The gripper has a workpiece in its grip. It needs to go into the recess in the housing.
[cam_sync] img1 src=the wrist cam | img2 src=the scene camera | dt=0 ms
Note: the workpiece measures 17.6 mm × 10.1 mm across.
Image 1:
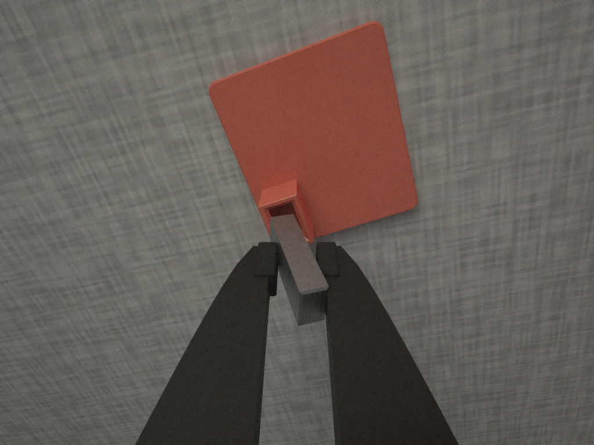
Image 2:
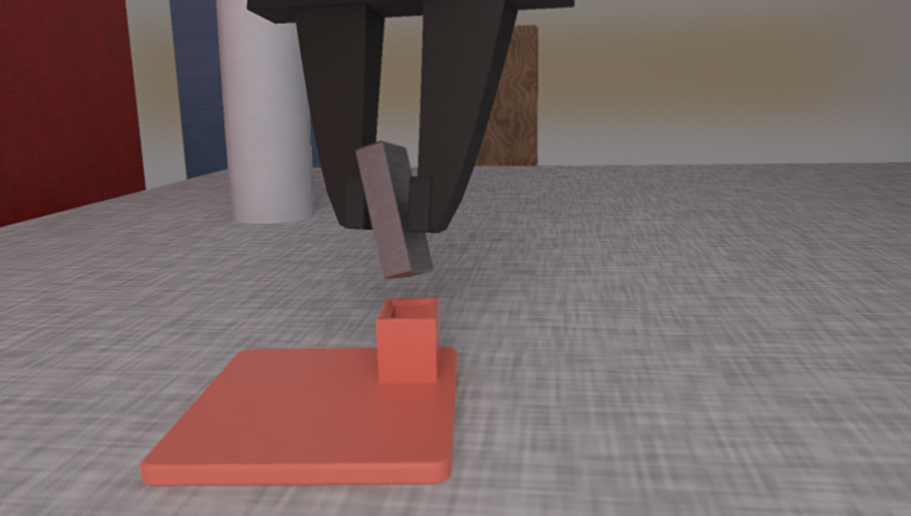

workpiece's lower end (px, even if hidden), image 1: [281, 230]
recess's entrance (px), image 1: [286, 225]
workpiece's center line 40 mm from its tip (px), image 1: [310, 300]
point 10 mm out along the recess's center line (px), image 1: [286, 235]
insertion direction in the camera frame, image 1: [0.00, -0.44, 0.90]
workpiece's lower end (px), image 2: [409, 275]
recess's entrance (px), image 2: [409, 308]
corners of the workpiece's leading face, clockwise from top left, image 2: [387, 279], [410, 273], [431, 271], [408, 277]
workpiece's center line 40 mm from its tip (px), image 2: [383, 157]
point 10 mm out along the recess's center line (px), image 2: [407, 279]
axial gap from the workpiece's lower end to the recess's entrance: 12.3 mm
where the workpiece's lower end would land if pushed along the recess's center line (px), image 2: [411, 311]
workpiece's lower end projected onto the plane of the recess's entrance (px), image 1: [282, 218]
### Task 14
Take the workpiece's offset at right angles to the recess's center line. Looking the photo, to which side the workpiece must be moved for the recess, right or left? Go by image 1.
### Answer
Right
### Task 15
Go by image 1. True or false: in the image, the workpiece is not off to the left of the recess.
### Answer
False
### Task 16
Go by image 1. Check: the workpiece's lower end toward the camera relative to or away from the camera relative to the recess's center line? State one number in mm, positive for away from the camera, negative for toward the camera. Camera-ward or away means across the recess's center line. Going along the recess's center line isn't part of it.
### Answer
-3.2
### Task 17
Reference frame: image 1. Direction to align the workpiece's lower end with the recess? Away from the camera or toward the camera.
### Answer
away
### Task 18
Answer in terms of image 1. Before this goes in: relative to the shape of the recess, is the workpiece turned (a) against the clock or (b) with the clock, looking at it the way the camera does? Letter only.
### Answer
b
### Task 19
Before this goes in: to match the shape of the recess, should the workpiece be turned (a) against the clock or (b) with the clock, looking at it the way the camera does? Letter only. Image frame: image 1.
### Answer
a
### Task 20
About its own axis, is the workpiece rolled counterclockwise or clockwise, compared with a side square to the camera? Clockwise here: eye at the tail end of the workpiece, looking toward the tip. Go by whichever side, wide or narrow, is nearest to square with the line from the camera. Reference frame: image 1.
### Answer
clockwise
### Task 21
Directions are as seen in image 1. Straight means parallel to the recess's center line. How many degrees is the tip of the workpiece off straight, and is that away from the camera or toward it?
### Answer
10°, toward the camera
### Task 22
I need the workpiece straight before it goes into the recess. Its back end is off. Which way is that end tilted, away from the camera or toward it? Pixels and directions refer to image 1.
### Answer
Away from the camera.
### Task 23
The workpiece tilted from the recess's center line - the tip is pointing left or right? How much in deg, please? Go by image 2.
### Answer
right, 11°
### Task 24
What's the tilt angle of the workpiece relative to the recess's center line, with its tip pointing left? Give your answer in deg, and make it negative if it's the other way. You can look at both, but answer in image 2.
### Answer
-11
